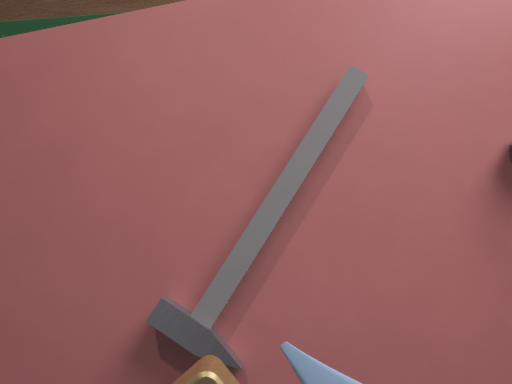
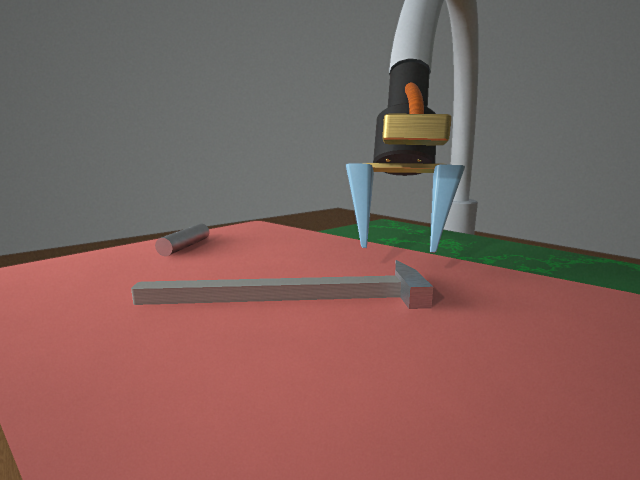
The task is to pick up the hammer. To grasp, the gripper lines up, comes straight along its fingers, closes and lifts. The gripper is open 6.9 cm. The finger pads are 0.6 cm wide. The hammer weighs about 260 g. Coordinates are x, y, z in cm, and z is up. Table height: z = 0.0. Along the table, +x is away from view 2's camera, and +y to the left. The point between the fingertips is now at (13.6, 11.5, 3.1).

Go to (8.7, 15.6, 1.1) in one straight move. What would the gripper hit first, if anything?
The hammer
